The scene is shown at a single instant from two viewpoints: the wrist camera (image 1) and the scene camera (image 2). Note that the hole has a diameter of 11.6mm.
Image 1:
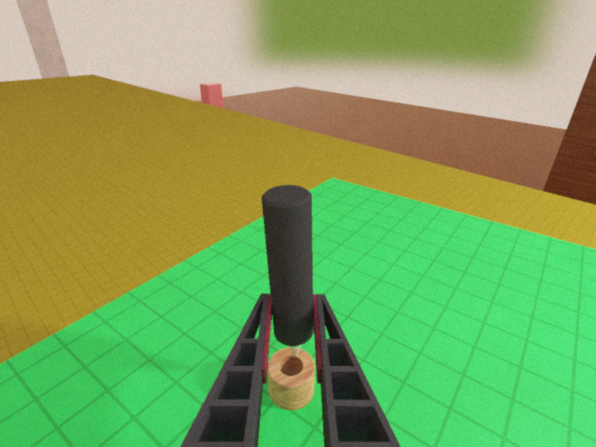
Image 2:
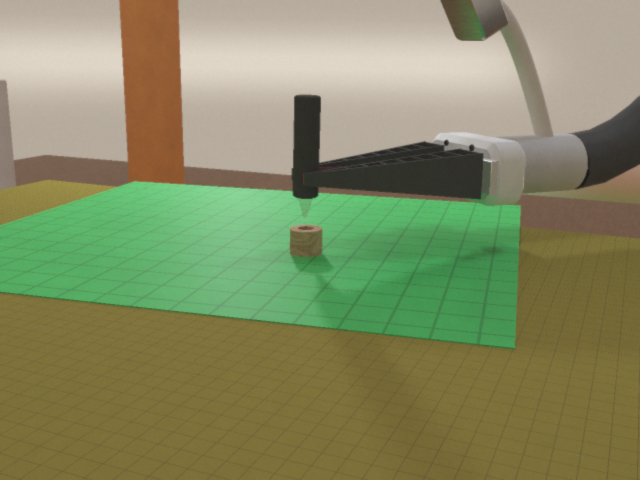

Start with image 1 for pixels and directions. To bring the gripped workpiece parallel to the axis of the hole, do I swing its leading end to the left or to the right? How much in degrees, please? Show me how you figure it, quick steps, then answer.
Leading end at [294, 355]
50 mm back along its center line: [290, 269]
If it were straight, that would be at [295, 269]
The difference has a component of 4.6 px to the left
At about 2.52 px/mm, that's 4.6 / 2.52 = 1.8 mm
Its back end leans asin(1.8 / 50) = 2° that way, so its leading end points to the right
Answer: left, 2 deg
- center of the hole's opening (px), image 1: [291, 365]
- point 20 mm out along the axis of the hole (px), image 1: [291, 335]
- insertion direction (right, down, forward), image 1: [-0.01, 0.87, 0.50]
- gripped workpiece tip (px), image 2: [304, 217]
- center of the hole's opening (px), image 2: [306, 228]
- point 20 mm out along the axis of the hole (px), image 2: [306, 199]
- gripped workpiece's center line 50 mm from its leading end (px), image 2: [306, 145]
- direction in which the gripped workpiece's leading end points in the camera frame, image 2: [-0.03, 0.96, 0.28]
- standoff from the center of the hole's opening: 6.9 mm
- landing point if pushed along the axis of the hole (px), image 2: [304, 227]
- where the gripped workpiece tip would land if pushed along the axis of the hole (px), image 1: [294, 365]

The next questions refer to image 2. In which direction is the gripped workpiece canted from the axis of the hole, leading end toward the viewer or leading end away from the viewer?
away

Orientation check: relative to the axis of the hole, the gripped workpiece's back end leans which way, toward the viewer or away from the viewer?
toward
